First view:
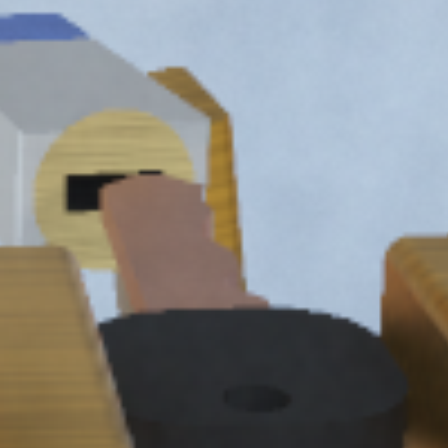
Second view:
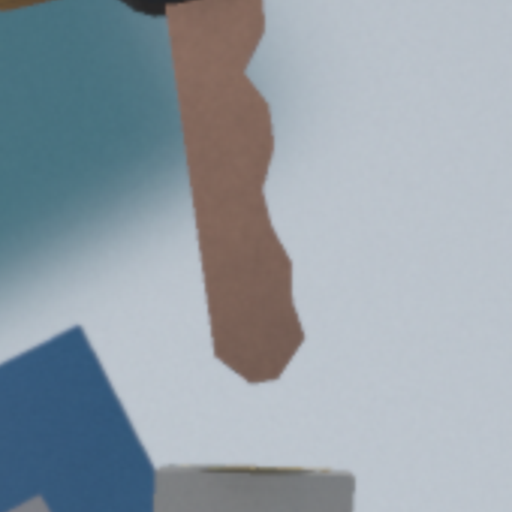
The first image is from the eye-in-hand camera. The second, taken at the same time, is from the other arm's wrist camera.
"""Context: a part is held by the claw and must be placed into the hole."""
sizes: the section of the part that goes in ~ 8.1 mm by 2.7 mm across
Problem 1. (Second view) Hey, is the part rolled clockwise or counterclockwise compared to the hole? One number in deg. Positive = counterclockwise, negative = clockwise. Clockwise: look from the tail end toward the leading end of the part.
2
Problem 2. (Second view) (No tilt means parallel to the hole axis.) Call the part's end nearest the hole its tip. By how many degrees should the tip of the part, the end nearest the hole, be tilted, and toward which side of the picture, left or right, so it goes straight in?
11° to the left
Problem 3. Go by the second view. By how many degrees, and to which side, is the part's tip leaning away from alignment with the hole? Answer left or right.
11 degrees, right
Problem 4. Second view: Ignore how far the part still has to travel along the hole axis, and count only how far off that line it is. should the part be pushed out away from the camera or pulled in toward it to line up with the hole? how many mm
pulled in toward the camera, 2.1 mm
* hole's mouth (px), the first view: x=114, y=191
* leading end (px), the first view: x=148, y=191
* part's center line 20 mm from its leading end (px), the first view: x=185, y=274
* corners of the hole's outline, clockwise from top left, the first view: x=65, y=175, x=164, y=169, x=162, y=207, x=64, y=212
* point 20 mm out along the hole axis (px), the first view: x=197, y=266
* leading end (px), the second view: x=264, y=381
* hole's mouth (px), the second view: x=255, y=467
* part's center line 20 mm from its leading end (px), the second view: x=233, y=147
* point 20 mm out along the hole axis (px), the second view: x=270, y=230
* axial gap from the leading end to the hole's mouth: 7.5 mm
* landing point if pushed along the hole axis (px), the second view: x=259, y=467
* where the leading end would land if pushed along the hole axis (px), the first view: x=119, y=166
